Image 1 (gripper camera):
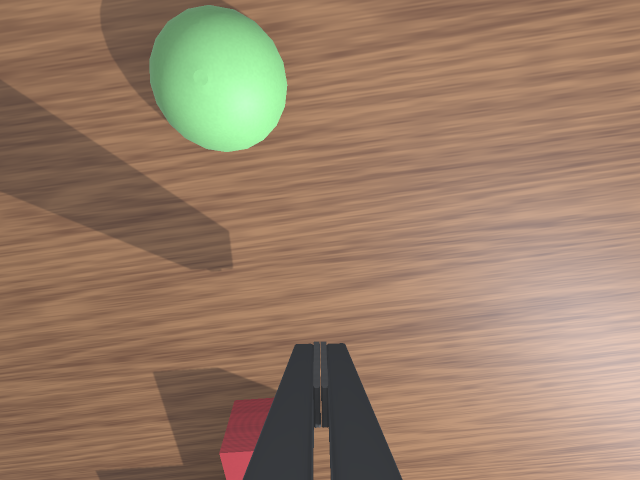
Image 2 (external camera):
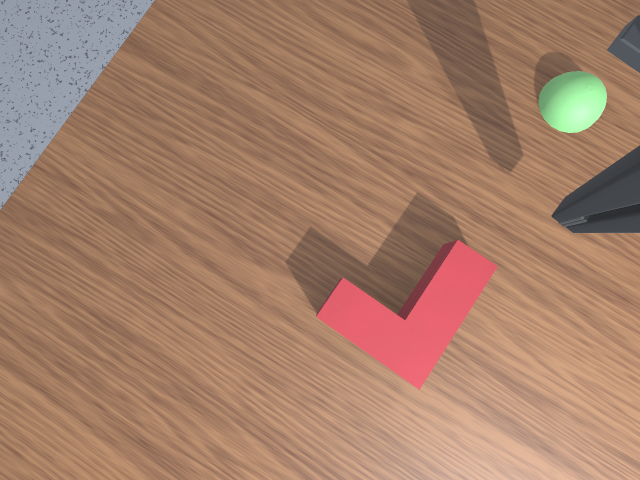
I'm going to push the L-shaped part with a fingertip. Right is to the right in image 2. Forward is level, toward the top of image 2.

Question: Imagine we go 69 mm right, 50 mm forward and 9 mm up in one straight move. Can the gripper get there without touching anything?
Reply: Yes.
